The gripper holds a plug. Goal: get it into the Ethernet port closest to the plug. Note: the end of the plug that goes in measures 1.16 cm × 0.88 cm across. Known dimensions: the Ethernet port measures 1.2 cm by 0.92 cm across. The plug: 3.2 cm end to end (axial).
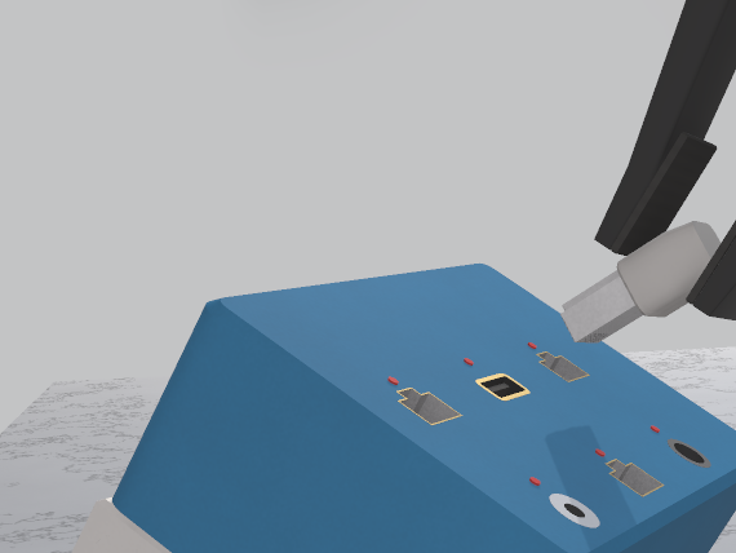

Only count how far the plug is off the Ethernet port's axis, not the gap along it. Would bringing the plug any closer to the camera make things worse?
Yes
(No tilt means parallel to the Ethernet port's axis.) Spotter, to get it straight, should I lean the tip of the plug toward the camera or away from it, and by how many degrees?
Toward the camera, 7°
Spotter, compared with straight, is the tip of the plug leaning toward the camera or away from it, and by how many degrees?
Away from the camera, 7°
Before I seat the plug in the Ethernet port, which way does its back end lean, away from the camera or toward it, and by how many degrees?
Toward the camera, by 7 degrees.
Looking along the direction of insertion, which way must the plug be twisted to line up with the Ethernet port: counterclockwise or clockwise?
counterclockwise
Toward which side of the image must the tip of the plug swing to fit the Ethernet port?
Right
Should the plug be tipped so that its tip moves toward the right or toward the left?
Its tip should move toward the right.
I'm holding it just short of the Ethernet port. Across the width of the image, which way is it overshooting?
To the left.
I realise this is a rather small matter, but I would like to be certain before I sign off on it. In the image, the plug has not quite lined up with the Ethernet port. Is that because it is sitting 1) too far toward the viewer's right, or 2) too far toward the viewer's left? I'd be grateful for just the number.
2
